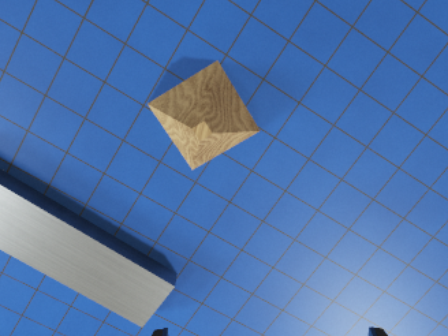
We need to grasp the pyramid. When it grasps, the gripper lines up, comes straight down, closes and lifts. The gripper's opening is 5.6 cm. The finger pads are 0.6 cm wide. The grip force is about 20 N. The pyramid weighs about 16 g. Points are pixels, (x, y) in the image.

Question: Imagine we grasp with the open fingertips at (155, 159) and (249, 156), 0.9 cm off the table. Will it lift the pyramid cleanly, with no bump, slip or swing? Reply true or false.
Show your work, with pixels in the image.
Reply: Way in: clear.
The fingers overlap it by 0.5 cm from their tips.
They meet a corner or a slope.
That's too steep for friction to hold.
Answer: false
